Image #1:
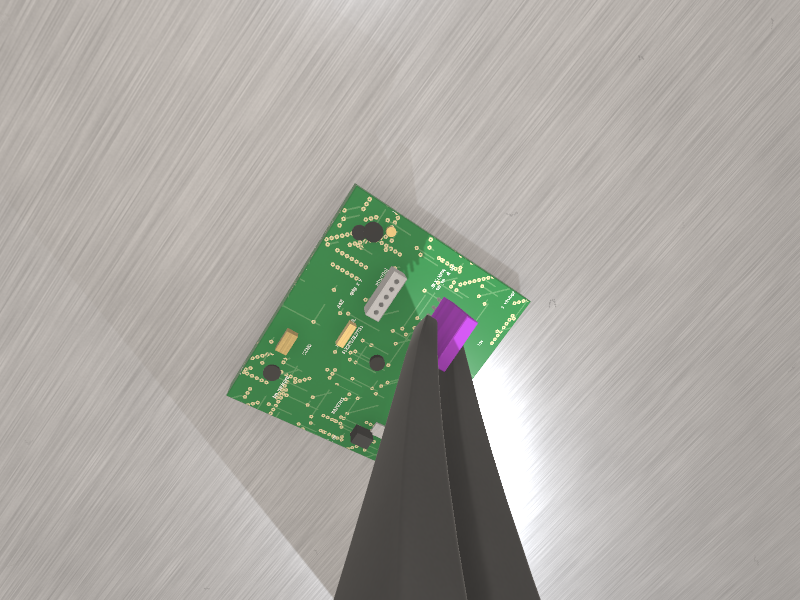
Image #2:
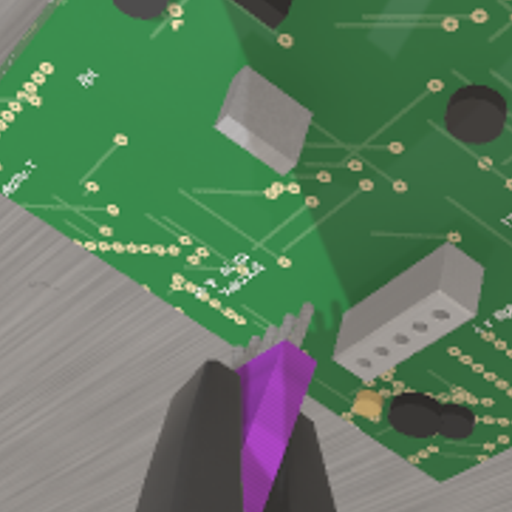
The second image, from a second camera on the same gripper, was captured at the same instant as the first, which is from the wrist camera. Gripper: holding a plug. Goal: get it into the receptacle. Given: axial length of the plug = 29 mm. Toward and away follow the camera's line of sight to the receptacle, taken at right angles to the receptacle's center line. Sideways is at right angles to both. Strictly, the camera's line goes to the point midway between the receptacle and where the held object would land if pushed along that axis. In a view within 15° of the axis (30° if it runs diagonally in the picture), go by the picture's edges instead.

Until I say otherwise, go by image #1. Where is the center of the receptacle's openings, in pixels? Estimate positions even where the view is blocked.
(386, 297)
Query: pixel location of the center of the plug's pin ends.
(428, 315)
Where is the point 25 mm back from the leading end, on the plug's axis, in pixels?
(451, 339)
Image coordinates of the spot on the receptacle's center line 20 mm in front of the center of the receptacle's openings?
(394, 316)
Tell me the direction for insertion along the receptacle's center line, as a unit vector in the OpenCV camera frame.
[-0.17, -0.33, 0.93]
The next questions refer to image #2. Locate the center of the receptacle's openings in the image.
(400, 340)
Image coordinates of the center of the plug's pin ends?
(273, 328)
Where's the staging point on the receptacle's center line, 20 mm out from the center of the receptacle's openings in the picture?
(371, 475)
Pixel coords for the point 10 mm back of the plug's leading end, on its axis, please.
(246, 395)
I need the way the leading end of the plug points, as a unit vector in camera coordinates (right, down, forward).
[0.36, -0.75, 0.56]
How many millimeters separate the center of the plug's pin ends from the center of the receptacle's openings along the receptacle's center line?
7 mm
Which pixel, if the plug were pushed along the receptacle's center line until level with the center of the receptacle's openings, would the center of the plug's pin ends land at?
(285, 287)
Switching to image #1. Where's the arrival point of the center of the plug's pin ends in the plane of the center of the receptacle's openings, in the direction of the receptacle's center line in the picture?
(424, 308)
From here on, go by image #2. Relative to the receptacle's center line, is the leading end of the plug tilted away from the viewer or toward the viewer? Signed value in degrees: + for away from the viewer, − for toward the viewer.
-3
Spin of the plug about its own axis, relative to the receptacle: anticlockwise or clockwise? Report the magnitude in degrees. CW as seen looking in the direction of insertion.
0°
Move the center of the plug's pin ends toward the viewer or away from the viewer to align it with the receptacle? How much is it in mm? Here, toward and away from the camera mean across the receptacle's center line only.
away, 4 mm
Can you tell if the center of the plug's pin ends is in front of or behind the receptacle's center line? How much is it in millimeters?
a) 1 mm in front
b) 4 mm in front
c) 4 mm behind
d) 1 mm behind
b
